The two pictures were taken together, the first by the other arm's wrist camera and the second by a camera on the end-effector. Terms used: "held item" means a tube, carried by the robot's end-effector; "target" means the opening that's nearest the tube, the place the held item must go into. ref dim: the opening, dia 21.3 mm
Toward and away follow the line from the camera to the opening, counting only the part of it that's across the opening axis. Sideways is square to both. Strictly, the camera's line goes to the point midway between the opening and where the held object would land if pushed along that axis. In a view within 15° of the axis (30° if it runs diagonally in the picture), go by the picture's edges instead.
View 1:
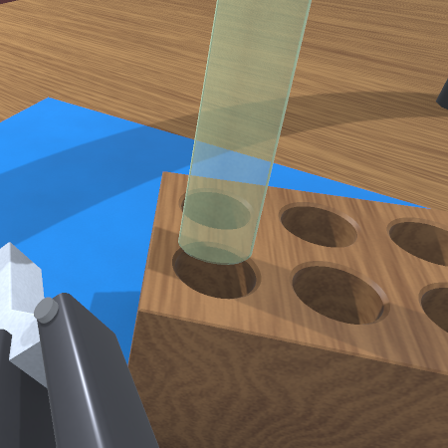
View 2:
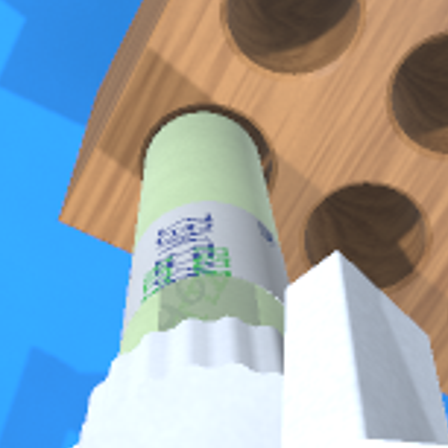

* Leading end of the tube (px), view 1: (213, 249)
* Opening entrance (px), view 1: (215, 268)
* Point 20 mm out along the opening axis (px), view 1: (234, 208)
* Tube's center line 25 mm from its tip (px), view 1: (231, 159)
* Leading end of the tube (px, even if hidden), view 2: (202, 167)
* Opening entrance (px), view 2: (208, 167)
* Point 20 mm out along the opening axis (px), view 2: (202, 221)
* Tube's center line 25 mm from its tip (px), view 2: (204, 204)
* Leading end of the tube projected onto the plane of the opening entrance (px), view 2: (204, 155)
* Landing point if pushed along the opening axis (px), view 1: (209, 263)
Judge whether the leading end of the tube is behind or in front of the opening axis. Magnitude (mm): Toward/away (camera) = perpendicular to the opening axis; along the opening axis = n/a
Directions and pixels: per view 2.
2.1 mm in front
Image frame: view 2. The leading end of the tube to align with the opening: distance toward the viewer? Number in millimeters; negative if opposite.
-2.1
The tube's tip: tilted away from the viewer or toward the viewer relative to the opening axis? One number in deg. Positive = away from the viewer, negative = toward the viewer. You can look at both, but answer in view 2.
13
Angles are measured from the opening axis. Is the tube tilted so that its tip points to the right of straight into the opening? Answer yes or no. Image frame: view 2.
no
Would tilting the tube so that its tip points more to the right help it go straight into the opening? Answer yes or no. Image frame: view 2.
yes
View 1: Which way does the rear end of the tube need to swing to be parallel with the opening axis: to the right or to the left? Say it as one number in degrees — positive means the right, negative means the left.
4
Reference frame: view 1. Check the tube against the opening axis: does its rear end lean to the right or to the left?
Left
